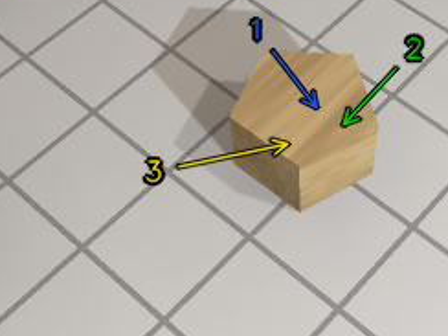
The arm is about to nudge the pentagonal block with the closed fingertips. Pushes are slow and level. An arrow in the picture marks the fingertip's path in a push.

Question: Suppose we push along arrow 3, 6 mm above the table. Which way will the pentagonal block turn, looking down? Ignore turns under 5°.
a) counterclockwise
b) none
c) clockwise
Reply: b
